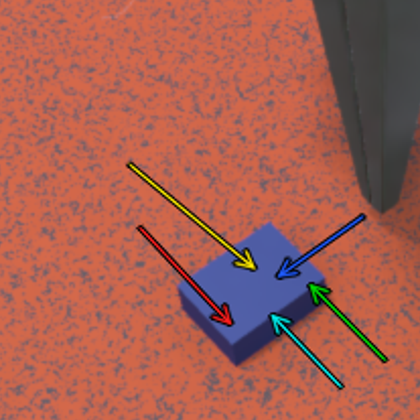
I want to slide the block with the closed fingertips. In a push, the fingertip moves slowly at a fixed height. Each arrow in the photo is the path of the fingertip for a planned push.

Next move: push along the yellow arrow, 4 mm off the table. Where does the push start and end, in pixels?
From (129, 164) to (253, 267)

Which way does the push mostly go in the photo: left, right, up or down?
right

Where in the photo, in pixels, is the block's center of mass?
(253, 293)

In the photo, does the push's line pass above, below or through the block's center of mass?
Above it

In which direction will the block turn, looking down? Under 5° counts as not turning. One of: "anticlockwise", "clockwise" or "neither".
clockwise
